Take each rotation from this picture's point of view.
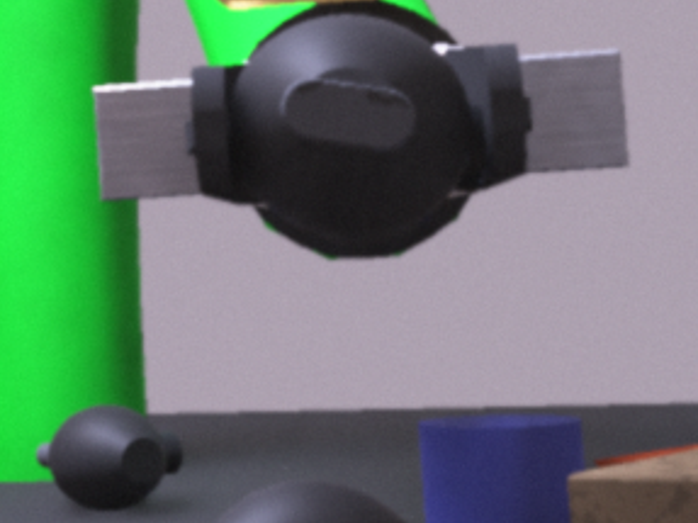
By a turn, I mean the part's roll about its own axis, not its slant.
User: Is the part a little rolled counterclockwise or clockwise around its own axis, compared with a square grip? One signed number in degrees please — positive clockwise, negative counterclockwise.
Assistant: 13
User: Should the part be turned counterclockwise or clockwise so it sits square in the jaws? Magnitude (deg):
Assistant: Counterclockwise, 13°
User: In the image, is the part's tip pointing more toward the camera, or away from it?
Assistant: Toward
